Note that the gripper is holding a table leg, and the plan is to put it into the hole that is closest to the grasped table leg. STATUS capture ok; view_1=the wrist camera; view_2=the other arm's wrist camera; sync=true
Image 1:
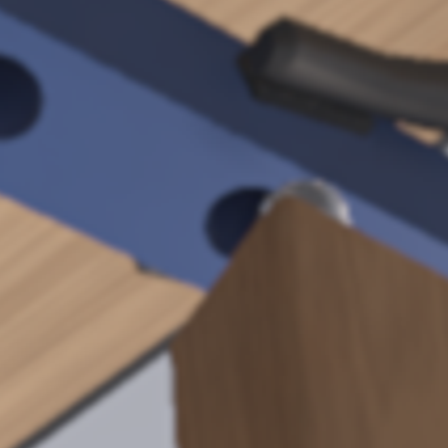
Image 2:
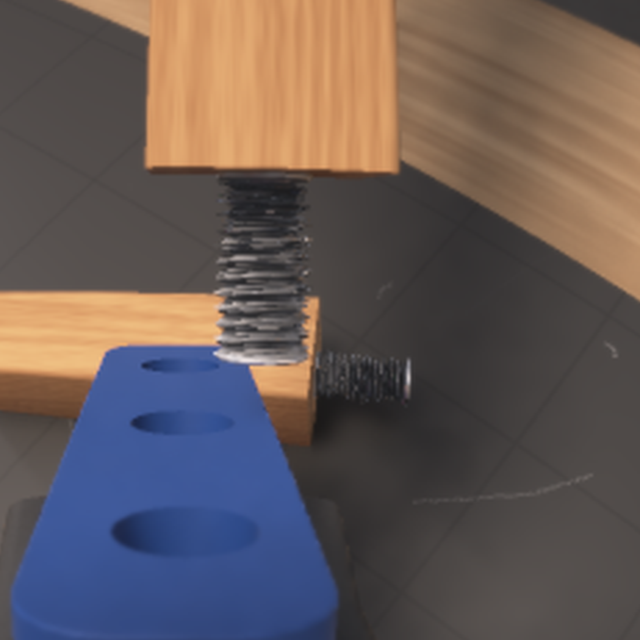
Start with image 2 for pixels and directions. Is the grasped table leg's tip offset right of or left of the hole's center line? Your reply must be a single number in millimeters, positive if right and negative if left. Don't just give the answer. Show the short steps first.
Tip at (261, 358), hole at (182, 422)
Gap along the axis ≈ 7.1 mm
Pushed straight in, it lands at (260, 426)
Its miss has a component of 78.4 px right
Scale that way ≈ 9.5 px/mm
Offset = 78.4 / 9.5 = 8.3 mm
=> +8.3
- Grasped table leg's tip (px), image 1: (302, 215)
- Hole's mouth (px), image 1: (249, 225)
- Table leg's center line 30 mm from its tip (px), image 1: (319, 386)
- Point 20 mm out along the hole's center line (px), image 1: (258, 331)
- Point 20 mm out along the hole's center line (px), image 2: (182, 232)
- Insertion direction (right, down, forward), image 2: [0.00, 0.94, 0.33]
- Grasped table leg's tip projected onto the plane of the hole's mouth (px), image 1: (298, 179)
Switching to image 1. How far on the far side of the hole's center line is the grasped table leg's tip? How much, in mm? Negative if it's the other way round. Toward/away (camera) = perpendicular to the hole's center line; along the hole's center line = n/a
-5.4
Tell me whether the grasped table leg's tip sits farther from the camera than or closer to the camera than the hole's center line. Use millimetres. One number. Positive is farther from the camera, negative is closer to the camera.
-5.4
